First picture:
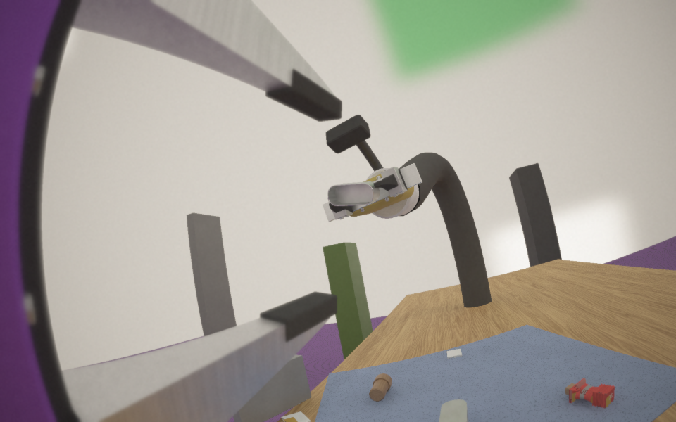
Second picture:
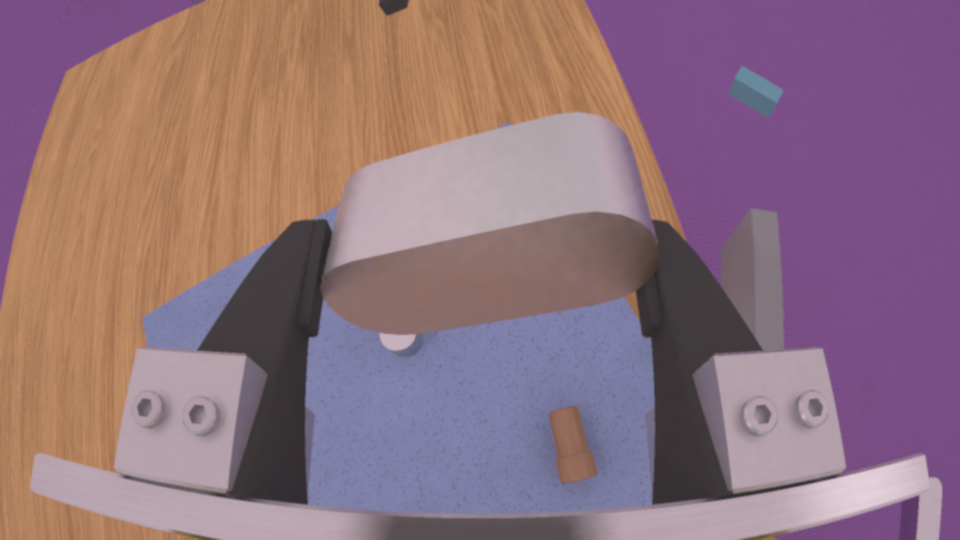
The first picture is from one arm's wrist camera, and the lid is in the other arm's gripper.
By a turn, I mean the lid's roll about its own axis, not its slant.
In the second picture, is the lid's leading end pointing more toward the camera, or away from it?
Away

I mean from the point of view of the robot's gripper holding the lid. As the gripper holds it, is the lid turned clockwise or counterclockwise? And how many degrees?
19 deg counterclockwise

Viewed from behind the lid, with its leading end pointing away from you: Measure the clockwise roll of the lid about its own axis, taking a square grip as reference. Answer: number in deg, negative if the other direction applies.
-19
